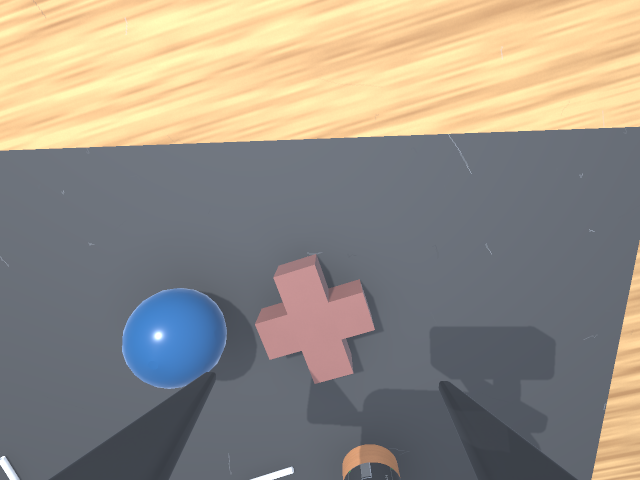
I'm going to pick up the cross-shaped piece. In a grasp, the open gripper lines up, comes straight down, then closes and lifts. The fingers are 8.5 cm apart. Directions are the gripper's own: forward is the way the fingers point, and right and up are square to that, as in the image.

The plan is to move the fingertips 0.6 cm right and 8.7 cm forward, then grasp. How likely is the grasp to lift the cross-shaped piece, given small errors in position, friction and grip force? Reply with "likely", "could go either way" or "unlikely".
likely
